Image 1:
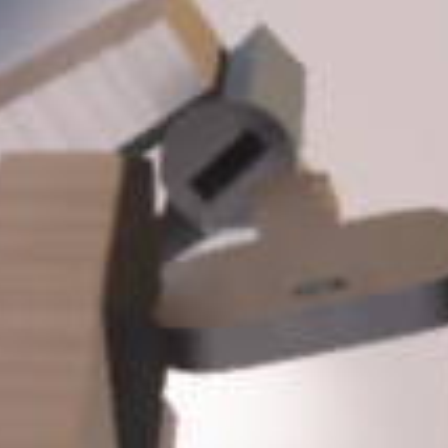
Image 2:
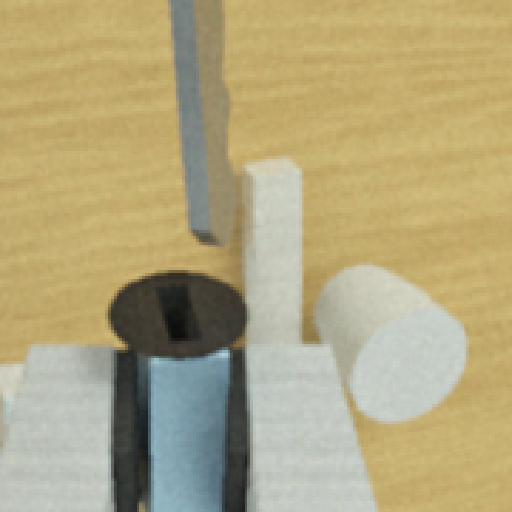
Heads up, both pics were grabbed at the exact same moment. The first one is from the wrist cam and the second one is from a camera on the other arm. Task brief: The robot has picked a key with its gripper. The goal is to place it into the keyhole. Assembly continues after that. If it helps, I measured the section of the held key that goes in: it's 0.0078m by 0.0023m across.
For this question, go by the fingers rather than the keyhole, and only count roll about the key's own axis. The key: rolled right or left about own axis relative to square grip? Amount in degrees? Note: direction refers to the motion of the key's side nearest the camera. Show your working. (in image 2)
Across its leading end, its midline runs from [205, 239] to [228, 242]
Square in the fingers, that would run from [206, 238] to [226, 243]
So it's rolled about 12° right
Final answer: right, 12 degrees
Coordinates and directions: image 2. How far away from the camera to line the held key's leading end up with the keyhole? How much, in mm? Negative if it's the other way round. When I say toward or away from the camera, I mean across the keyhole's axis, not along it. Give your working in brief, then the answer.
Image 2: leading end at [216, 240], keyhole at [178, 313]
Image 1: leading end at [292, 184], keyhole at [228, 165]
Let g be the gap along the axis, d the offset away from image 2's camera, and s the offset to the right in image 2
s ≈ 3.6 mm
In image 2 it looks 7.2 mm out along the axis: 0.77 g + 0.63 d - 0.01 s = 7.2
In image 1 it looks 0.7 mm out along the axis: 0.33 g - 0.64 d + 0.69 s = 0.7
Solving: g = 5.0 mm, d = 5.4 mm
Final answer: -5.4
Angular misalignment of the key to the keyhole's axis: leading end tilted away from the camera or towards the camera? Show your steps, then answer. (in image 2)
If it were straight, the key would be seen about 54° from end-on
It's seen about 63° from end-on
Its tail end leans 63 - 54 = 9° away from the camera, so its leading end points towards the camera
Final answer: towards
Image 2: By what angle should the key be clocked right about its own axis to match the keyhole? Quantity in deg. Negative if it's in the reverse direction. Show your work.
Across its leading end, its midline runs from [205, 239] to [228, 242]
Matched to the keyhole, that would run from [205, 242] to [228, 238]
So it's rolled about 32° left
Final answer: 32
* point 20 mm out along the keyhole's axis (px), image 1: [214, 239]
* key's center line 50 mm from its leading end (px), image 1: [328, 326]
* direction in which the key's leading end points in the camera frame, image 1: [-0.07, -0.20, 0.98]
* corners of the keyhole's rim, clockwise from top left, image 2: [155, 288], [186, 285], [202, 340], [169, 343]
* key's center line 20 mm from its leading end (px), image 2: [202, 46]
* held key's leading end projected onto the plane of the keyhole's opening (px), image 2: [215, 280]
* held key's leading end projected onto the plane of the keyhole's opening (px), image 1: [293, 168]
